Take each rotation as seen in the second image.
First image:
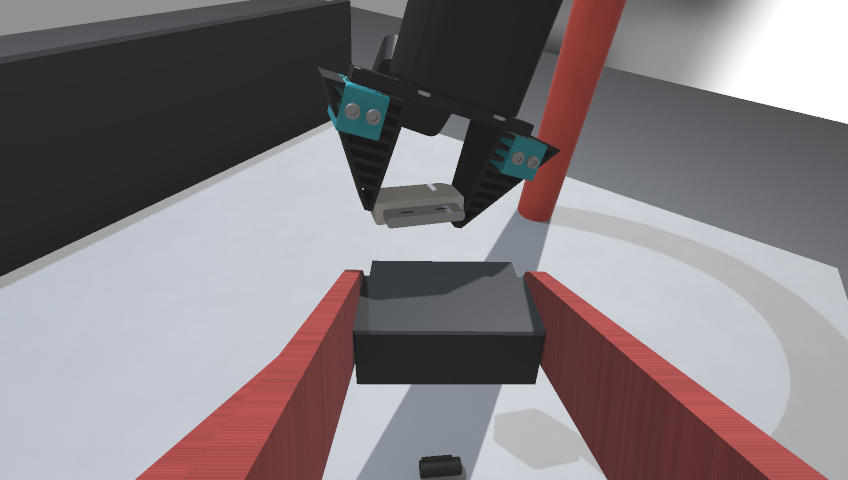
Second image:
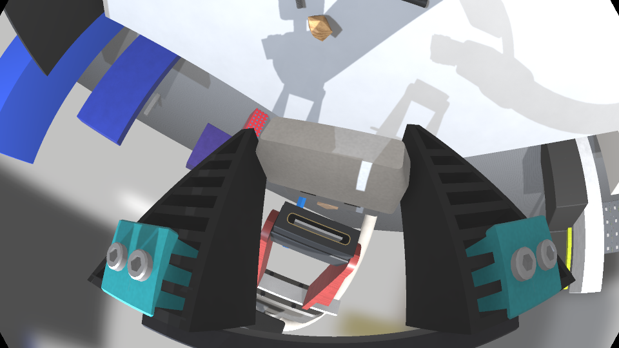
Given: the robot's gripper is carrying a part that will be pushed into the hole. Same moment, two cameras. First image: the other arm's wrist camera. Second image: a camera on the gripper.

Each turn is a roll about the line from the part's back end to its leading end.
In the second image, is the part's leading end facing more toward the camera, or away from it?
Away
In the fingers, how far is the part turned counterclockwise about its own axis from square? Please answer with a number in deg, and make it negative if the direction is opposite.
-17.6
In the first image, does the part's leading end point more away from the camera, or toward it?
Toward
